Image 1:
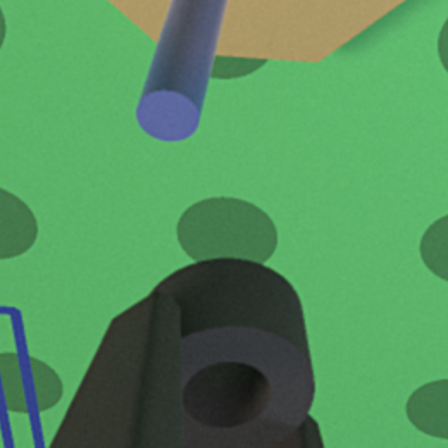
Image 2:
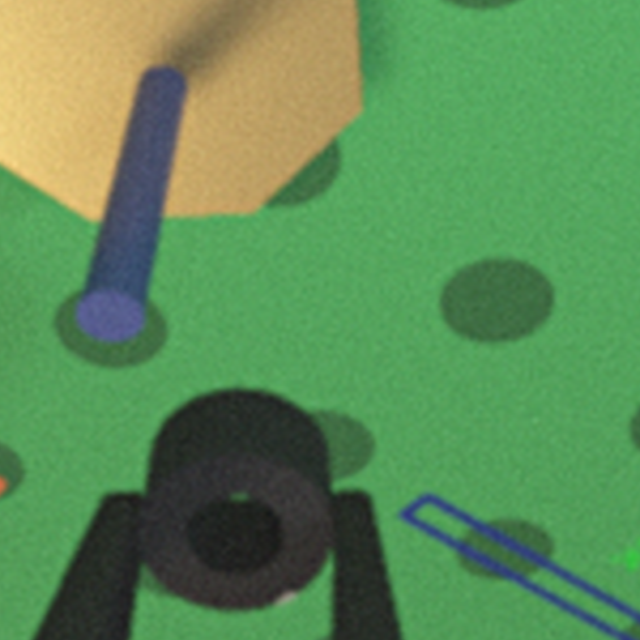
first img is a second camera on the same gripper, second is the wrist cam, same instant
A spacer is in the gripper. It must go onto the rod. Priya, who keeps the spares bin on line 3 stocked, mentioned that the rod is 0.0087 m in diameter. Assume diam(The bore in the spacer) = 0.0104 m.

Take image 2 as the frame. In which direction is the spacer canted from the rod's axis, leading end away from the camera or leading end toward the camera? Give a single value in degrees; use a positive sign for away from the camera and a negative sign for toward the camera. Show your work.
If it were straight, the spacer would be seen about 49° from end-on
It's seen about 37° from end-on
Its back end leans 49 - 37 = 12° toward the camera, so its leading end points away from the camera
Final answer: 12

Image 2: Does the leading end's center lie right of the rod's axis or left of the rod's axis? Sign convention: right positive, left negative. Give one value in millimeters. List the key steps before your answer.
Leading end at (240, 462), rod at (110, 316)
Gap along the axis ≈ 21.6 mm
Pushed straight on, it lands at (252, 331)
Its miss has a component of 142.4 px right
Scale that way ≈ 7.82 px/mm
Offset = 142.4 / 7.82 = 18.2 mm
Final answer: 18.2
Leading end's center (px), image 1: (221, 321)
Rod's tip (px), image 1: (167, 116)
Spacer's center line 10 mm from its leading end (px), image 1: (225, 380)
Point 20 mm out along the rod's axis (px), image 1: (139, 217)
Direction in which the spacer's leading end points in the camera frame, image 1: [-0.12, -0.45, 0.88]
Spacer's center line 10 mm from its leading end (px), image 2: (236, 520)
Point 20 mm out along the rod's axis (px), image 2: (82, 436)
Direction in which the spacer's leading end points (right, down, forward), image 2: [-0.04, -0.38, 0.92]
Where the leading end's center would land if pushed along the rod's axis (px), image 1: (240, 206)

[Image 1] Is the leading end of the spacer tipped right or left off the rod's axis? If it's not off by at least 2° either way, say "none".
Left
